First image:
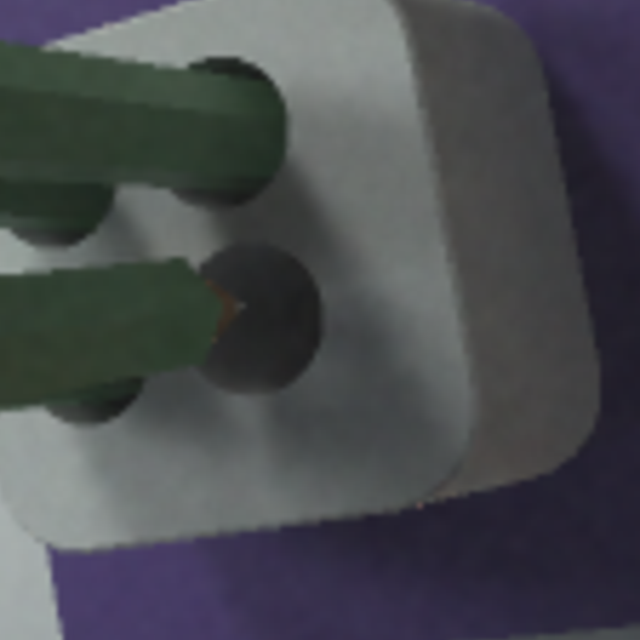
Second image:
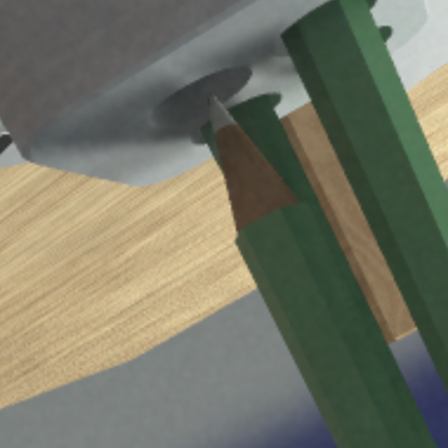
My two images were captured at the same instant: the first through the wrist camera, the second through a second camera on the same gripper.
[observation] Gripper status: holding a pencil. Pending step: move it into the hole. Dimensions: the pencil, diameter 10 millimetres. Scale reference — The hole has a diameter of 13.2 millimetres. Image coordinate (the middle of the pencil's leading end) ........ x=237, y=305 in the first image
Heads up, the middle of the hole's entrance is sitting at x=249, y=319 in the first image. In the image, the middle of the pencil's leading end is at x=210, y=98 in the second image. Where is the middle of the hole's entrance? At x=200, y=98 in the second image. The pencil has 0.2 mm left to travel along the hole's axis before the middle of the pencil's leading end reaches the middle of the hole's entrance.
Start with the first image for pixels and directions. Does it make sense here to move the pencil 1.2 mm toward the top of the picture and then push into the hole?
Not yet. That move goes the wrong way. Tilt the pencil's rear end 3° toward the top of the picture, pivoting on its leading end. Shift the pencil 1.2 mm toward the bottom of the picture. Then push it straight in.
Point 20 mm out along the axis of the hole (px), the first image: x=141, y=324
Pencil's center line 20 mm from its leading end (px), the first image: x=132, y=321
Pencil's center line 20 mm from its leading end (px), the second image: x=294, y=271
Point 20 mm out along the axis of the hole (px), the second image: x=288, y=272
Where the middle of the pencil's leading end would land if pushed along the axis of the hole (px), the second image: x=209, y=96
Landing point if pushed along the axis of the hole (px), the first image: x=238, y=305
